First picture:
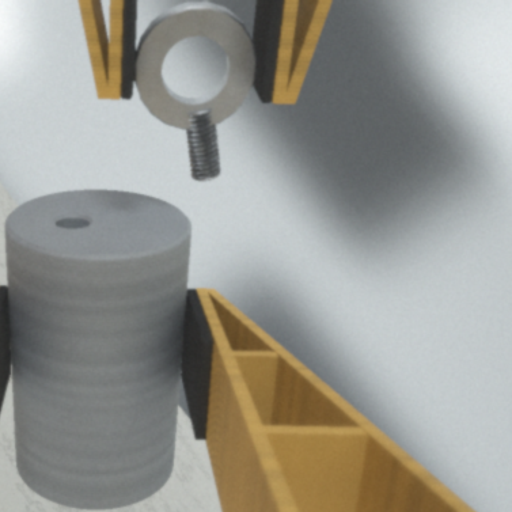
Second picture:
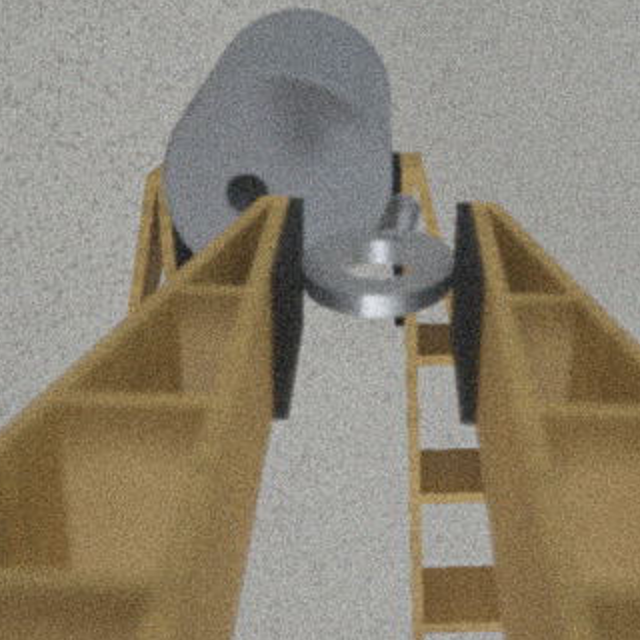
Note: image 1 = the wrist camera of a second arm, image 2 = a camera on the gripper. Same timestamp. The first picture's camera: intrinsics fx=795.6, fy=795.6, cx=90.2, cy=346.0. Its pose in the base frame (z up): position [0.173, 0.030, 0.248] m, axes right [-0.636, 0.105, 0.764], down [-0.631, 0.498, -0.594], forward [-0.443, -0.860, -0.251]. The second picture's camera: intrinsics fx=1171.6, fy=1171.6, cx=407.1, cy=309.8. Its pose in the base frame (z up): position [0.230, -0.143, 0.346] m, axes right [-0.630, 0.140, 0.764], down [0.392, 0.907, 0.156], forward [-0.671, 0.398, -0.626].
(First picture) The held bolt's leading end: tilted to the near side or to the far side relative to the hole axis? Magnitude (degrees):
6° to the far side
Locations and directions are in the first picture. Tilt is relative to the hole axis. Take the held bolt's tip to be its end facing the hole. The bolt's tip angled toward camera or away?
away
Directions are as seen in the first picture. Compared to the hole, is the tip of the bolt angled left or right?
Right.
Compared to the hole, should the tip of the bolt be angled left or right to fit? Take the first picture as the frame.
Left.
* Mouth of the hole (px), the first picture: (72, 221)
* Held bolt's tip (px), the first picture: (206, 175)
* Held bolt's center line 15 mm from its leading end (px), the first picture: (196, 84)
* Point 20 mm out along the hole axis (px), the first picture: (72, 100)
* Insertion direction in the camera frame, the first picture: [-0.01, 0.87, 0.50]
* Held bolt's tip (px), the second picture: (404, 210)
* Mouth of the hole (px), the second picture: (246, 194)
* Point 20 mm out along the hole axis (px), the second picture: (228, 245)
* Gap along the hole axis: 8.3 mm
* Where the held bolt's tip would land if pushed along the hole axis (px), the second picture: (403, 191)
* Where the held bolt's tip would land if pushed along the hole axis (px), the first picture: (202, 222)
